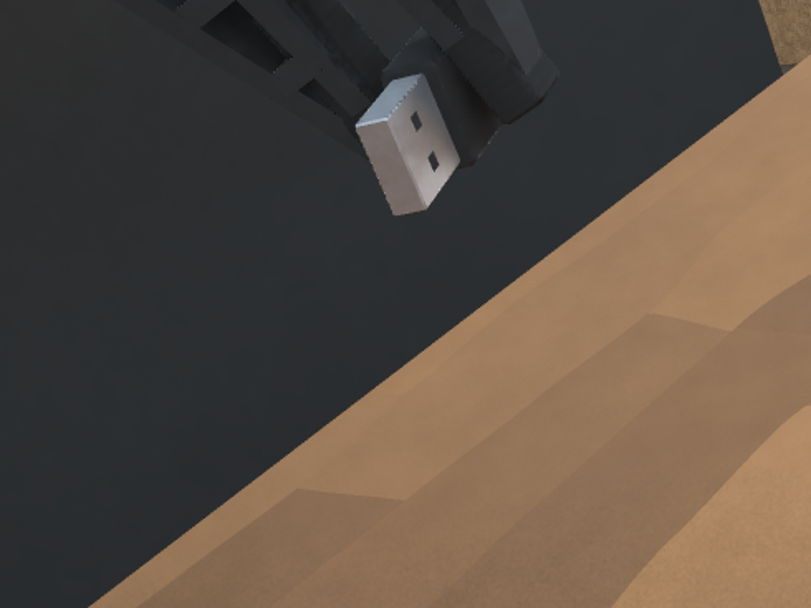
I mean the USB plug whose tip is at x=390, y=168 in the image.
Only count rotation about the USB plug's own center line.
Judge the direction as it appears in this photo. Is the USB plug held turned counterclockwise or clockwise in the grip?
Clockwise
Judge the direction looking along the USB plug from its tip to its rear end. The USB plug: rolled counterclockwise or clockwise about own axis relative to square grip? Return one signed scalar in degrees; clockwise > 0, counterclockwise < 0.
+20
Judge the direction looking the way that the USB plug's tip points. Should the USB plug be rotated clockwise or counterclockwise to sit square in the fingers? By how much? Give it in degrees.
20° clockwise
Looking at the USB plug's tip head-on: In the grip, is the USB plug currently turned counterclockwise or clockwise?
Clockwise
